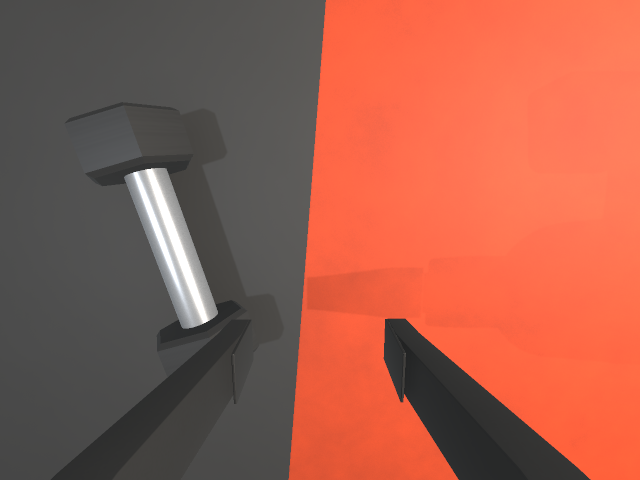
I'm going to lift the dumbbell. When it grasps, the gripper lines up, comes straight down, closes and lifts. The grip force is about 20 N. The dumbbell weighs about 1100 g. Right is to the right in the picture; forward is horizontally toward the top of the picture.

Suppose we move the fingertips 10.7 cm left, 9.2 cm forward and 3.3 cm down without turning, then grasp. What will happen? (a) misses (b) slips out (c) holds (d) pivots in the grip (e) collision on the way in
b

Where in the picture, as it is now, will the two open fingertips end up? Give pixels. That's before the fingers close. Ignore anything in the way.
[77, 167] and [196, 167]

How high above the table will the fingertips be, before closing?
3.7 cm
